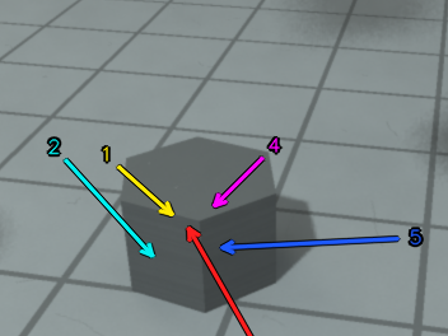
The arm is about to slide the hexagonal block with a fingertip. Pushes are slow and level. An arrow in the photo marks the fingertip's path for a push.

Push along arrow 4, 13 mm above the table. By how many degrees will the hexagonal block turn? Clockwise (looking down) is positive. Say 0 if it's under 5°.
0
